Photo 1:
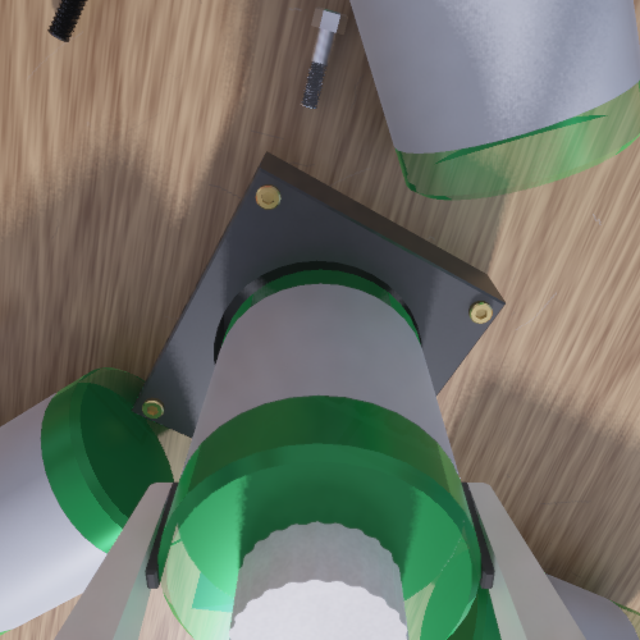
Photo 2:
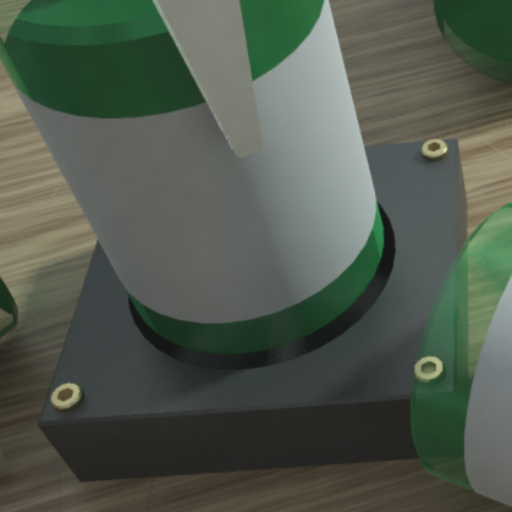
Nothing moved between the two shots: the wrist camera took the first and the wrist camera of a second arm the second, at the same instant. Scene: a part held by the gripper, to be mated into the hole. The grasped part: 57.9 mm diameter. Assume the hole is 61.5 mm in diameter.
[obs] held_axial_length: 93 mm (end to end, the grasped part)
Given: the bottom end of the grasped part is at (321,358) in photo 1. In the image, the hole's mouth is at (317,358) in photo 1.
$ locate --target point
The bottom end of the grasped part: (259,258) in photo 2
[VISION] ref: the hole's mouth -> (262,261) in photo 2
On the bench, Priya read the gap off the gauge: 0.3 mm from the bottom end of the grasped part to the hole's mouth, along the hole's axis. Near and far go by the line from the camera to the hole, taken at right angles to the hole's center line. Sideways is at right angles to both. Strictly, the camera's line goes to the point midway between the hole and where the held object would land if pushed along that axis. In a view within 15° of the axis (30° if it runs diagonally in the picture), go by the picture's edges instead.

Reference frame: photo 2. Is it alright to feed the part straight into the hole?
Yes. It's lined up and straight, so push it straight in.
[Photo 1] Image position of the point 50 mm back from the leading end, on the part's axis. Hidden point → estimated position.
(320,469)
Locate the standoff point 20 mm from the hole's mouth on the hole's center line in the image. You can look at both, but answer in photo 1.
(317,395)
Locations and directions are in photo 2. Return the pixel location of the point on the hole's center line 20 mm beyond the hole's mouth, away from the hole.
(237,198)
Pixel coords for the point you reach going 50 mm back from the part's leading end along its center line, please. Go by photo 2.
(192,82)
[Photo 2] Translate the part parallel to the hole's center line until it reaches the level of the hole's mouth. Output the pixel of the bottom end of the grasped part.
(260,259)
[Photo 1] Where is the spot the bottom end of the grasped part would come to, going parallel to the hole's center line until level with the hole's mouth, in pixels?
(321,358)
